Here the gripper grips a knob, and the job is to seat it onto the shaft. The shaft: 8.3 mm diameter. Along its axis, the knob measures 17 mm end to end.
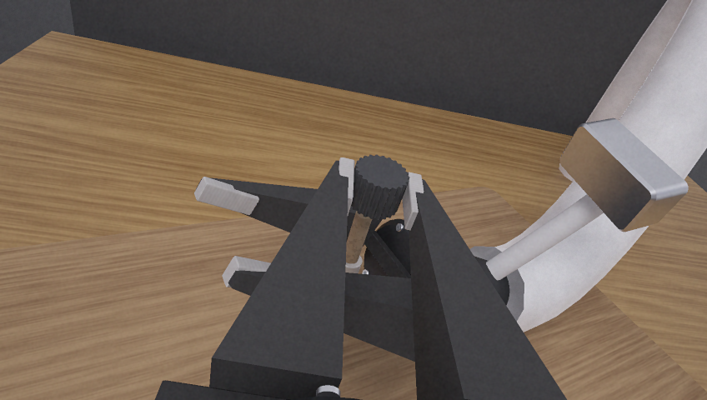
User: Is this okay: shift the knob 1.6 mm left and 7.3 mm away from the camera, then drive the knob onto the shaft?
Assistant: Not yet. Tilt the knob's upper end 2.2° away from the camera, pivoting on its bottom. Then make that move, and slide it straight on.
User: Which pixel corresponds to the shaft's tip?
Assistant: [364, 213]
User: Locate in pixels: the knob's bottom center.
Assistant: [372, 201]
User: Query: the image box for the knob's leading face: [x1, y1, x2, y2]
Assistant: [348, 185, 395, 218]
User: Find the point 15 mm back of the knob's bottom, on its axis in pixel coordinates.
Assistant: [381, 174]
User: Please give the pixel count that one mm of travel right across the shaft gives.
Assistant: 2.1
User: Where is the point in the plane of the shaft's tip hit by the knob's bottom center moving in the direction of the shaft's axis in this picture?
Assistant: [364, 223]
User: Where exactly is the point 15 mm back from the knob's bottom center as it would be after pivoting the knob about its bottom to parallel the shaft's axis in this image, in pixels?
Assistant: [381, 174]
